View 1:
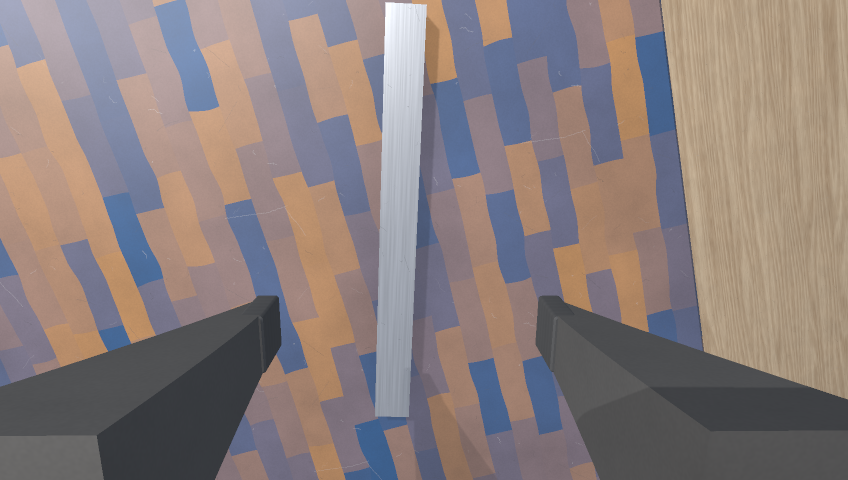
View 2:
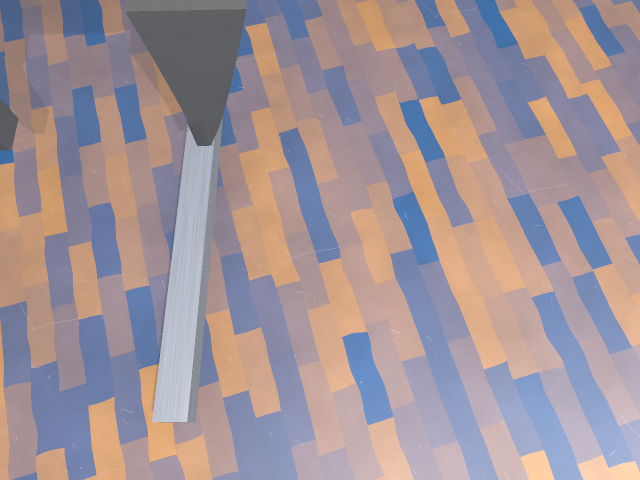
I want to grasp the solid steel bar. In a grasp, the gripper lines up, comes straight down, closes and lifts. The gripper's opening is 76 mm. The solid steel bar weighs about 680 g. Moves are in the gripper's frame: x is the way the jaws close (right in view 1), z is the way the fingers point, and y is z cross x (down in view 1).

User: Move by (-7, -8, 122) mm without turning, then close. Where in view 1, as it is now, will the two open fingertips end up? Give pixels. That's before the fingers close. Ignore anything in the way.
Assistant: (326, 216) and (468, 217)

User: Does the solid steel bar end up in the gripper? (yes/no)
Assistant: yes

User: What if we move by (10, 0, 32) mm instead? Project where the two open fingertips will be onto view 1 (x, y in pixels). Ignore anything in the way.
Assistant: (331, 285) and (541, 286)

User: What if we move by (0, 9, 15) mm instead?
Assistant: (293, 328) and (523, 328)

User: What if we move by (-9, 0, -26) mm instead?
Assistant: (216, 363) and (527, 362)

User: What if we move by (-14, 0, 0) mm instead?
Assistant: (232, 320) and (489, 320)
